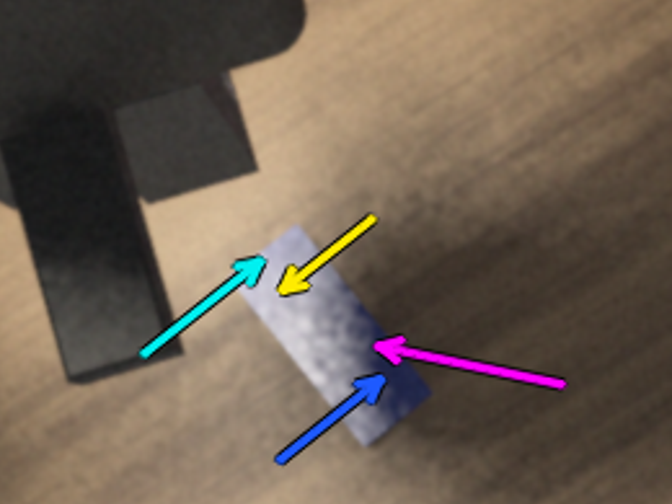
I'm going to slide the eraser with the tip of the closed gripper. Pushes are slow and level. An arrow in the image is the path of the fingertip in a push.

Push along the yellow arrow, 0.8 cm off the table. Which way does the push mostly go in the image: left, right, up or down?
left

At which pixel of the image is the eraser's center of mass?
(332, 336)

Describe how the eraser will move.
It slides, and turns counterclockwise by about 40° (seen from above).
